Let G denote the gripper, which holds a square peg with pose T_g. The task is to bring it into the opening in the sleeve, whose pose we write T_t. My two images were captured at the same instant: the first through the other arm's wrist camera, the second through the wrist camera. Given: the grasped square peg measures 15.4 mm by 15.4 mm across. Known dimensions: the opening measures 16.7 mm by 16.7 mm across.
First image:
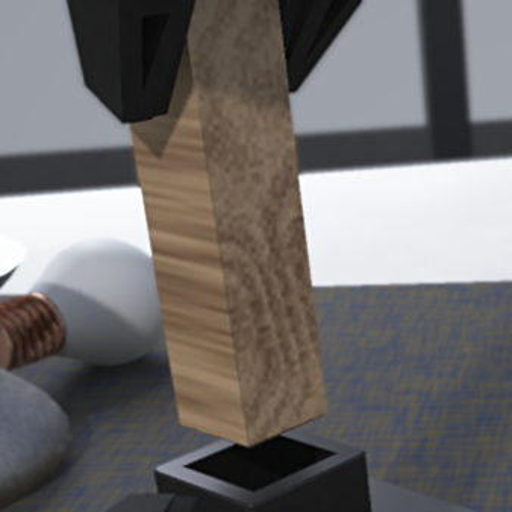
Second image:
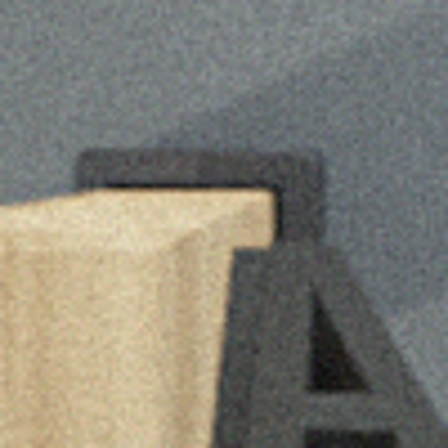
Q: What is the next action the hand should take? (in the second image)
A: It's lined up and straight, so slide it straight in.

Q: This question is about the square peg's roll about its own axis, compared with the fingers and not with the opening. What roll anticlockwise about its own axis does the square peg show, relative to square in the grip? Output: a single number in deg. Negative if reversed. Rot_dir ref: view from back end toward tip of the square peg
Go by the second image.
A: 0

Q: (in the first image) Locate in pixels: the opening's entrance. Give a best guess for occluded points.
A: (260, 459)

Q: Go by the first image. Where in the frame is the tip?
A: (255, 421)

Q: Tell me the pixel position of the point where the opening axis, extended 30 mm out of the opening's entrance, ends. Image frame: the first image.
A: (232, 269)

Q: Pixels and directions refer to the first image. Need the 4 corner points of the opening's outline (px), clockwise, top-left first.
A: (181, 466), (266, 430), (338, 453), (253, 492)

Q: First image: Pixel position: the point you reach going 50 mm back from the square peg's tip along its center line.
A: (205, 81)

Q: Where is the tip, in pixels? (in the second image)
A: (187, 275)

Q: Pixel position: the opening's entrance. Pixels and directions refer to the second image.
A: (194, 271)

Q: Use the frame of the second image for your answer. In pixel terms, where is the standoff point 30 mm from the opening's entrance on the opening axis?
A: (159, 295)

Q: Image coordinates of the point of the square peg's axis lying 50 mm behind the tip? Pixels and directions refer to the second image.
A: (117, 324)

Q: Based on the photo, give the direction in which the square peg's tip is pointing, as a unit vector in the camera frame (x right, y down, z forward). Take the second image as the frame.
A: [0.01, -0.02, 1.00]

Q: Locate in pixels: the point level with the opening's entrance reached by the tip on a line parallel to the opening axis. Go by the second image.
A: (194, 271)

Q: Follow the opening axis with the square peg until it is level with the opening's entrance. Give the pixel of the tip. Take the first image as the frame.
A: (260, 459)
